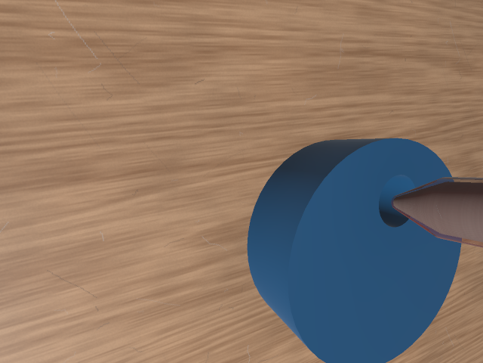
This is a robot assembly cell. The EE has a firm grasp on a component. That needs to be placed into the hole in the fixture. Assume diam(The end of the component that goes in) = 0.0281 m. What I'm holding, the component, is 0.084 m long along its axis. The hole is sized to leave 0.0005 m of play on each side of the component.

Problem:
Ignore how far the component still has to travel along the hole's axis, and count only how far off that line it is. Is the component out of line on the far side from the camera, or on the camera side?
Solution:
On the camera side, 4.0 mm.

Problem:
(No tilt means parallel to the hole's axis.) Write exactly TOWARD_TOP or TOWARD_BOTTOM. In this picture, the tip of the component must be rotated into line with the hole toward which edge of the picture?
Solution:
TOWARD_TOP
